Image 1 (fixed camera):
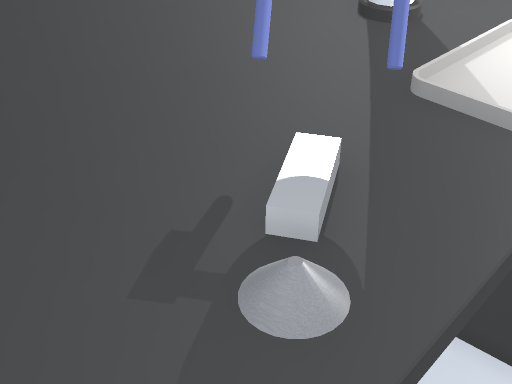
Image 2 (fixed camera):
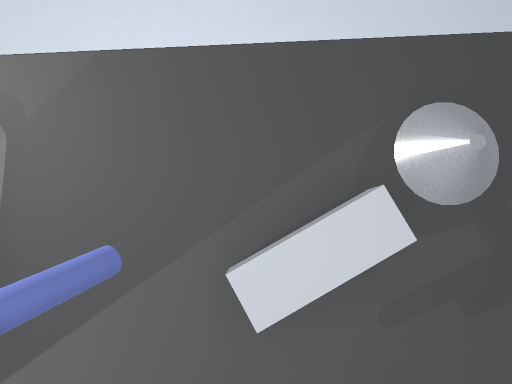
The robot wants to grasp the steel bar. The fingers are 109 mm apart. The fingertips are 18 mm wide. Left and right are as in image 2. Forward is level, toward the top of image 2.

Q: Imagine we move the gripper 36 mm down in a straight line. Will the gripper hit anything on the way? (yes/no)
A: no
